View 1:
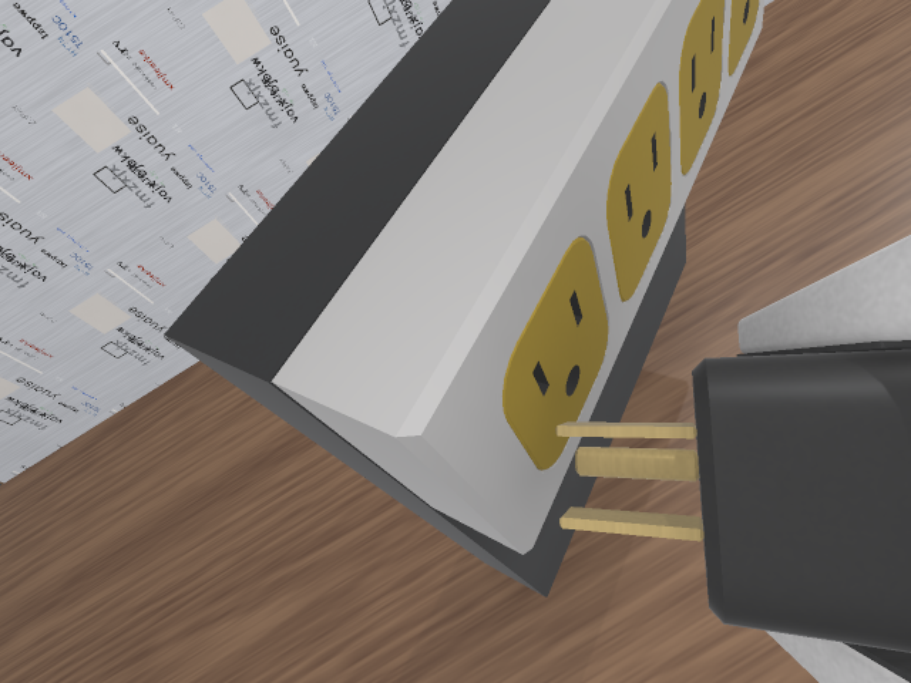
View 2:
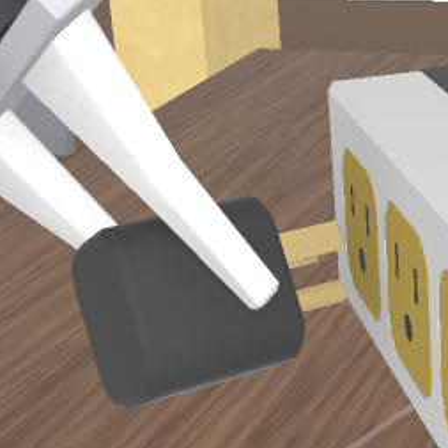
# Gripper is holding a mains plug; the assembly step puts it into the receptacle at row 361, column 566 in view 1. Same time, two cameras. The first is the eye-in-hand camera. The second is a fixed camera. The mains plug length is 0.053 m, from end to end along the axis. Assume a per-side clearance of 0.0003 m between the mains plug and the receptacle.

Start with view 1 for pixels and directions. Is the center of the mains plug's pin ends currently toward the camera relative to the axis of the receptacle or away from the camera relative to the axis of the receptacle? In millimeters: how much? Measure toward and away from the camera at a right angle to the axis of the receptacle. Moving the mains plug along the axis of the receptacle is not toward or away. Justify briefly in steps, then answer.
View 1: tip at (569, 466), receptacle at (566, 361)
View 2: tip at (334, 263), receptacle at (360, 233)
Let g be the gap along the axis, d the offset away from view 1's camera, and s the offset downward in view 1
s ≈ 15.2 mm
In view 1 it looks 4.8 mm out along the axis: 0.94 g + 0.35 d - 0.04 s = 4.8
In view 2 it looks 5.7 mm across the axis (down is positive): 1.0 d - 0.01 s = 5.7
Solving: g = 3.6 mm, d = 5.9 mm
Answer: away, 5.9 mm
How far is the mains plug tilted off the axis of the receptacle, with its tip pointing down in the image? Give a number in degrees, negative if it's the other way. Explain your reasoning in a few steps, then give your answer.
Tip at (569, 466)
30 mm back along its center line: (798, 476)
If it were straight, that would be at (795, 555)
The difference has a component of 74.9 px up in the image
At about 7.91 px/mm, that's 74.9 / 7.91 = 9.5 mm
Its back end leans asin(9.5 / 30) = 18° that way, so its tip points down in the image
Answer: 18
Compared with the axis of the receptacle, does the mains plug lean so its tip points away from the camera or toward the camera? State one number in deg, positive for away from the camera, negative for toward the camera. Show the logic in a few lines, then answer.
If it were straight, the mains plug would be seen about 73° from end-on
It's seen about 78° from end-on
Its back end leans 78 - 73 = 5° away from the camera, so its tip points toward the camera
Answer: -5
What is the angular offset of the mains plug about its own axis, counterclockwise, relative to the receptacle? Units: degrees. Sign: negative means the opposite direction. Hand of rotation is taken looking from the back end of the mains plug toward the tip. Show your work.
Across its tip, its midline runs from (567, 420) to (571, 513)
Matched to the receptacle, that would run from (572, 425) to (566, 512)
So it's rolled about 30° counterclockwise
Answer: 30
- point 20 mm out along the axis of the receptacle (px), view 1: (707, 399)
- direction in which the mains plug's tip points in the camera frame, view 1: [-0.91, 0.06, 0.42]
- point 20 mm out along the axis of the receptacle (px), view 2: (266, 246)
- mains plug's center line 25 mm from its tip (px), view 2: (232, 290)
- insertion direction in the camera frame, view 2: [0.98, -0.13, 0.15]
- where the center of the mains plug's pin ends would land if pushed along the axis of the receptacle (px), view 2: (349, 261)
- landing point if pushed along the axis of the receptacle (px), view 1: (549, 458)
